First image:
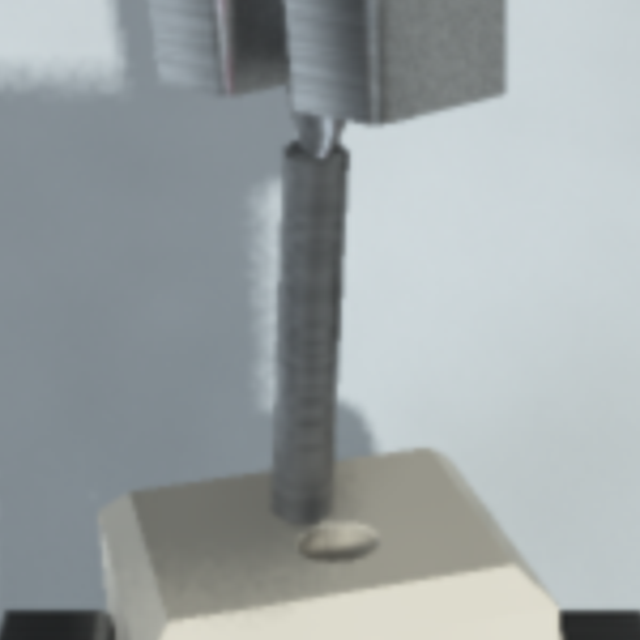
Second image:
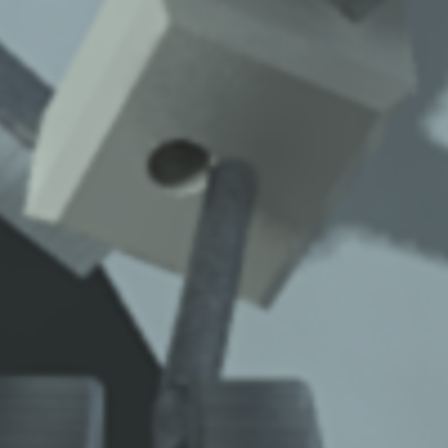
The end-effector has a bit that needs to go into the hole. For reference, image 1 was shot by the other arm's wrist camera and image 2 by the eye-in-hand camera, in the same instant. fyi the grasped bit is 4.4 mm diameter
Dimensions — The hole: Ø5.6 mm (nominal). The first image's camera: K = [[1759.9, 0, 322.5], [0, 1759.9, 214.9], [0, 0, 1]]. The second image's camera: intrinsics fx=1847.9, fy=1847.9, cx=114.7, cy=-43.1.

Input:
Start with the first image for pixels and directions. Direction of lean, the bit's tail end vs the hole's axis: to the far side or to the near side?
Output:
near side

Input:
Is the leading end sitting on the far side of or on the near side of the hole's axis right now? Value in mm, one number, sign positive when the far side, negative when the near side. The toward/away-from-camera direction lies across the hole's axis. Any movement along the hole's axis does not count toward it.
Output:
4.2

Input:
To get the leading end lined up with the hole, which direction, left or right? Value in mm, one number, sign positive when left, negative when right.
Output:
-2.5

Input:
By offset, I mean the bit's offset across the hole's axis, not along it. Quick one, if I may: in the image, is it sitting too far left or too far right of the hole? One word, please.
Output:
left

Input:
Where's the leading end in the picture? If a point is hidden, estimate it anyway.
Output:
[301, 512]

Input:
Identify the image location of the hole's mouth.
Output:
[337, 541]

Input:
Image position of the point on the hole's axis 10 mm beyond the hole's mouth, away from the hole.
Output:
[329, 410]

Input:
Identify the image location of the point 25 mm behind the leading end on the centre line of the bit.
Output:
[314, 191]

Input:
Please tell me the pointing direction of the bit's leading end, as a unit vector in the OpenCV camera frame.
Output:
[-0.04, 0.93, 0.38]

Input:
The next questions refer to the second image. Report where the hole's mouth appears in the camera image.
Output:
[179, 166]

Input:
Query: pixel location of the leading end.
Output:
[234, 175]

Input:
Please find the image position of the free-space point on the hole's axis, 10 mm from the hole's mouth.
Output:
[176, 238]

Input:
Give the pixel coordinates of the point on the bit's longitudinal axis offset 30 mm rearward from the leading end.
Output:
[182, 420]

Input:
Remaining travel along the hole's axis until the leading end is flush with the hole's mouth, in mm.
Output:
0.4 mm

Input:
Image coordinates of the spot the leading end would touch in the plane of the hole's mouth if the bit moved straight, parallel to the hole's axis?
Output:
[234, 172]

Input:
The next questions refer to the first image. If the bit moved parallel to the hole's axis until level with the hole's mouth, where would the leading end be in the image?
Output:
[301, 516]
